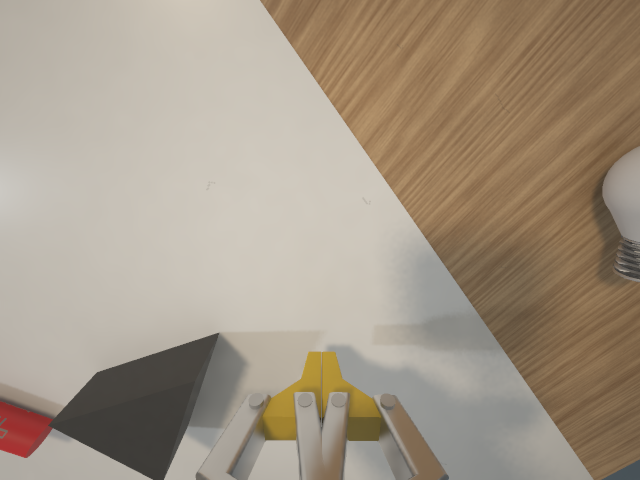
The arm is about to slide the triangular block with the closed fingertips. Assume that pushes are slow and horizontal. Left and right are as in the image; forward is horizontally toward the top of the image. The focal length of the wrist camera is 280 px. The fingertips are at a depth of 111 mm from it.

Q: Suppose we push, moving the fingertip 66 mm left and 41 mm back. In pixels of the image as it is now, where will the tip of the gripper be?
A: (174, 431)

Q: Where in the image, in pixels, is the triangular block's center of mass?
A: (152, 404)

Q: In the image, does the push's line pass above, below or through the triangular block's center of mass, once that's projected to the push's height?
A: Below it

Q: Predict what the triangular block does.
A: It slides, and turns clockwise by about 15° (seen from above).
